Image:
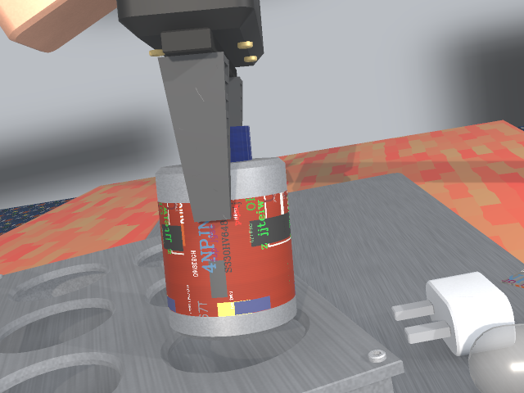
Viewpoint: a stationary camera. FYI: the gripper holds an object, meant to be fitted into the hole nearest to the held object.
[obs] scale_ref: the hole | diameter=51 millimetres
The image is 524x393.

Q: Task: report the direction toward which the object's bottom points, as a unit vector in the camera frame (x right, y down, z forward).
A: [0.08, 0.99, 0.09]
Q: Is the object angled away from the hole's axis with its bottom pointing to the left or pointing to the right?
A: Left
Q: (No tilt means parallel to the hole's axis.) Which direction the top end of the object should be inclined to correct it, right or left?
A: It should be inclined to the left.
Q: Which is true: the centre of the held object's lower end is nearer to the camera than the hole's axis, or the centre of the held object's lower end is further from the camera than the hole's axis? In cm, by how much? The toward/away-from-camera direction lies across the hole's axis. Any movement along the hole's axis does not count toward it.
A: Further, 0.13 cm
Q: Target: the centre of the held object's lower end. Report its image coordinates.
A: (233, 321)
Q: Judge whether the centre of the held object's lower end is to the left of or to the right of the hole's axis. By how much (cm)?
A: Right, 0.05 cm
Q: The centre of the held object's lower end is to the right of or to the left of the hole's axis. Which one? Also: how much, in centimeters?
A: Right, 0.05 cm
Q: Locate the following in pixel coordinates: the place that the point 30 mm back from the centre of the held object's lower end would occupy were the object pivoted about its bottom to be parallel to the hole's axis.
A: (217, 243)
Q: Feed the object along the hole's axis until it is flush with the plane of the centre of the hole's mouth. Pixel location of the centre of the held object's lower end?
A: (236, 332)
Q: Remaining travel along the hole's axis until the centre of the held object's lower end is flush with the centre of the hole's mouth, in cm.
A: 0.45 cm
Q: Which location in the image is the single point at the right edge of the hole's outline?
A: (303, 318)
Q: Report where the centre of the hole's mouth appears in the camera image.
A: (235, 334)
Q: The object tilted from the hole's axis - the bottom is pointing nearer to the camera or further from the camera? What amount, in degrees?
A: Nearer, 6°
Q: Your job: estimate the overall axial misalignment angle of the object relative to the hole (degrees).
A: 9°
